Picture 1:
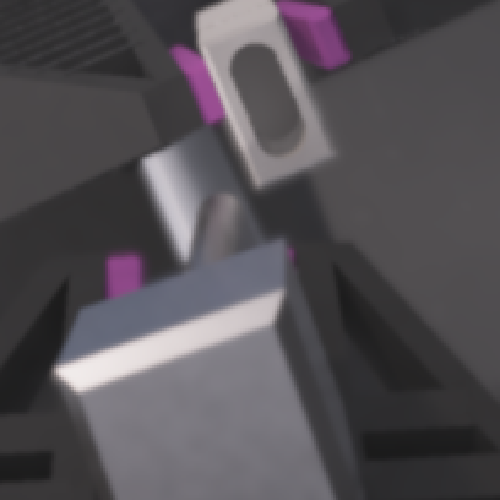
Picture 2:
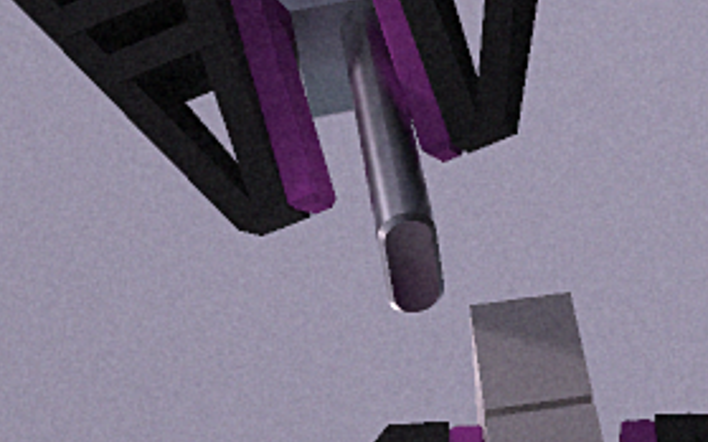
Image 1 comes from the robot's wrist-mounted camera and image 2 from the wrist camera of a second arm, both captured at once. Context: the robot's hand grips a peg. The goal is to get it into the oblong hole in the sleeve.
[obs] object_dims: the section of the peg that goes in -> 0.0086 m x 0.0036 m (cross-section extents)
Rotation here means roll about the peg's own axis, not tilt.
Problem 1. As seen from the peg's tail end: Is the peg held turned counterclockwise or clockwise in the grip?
Counterclockwise

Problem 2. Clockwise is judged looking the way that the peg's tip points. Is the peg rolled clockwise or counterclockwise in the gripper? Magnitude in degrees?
17° counterclockwise

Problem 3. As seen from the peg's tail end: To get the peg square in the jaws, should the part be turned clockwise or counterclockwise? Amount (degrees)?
17° clockwise

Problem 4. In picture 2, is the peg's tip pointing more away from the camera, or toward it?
Toward

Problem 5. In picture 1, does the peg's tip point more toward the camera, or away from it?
Away
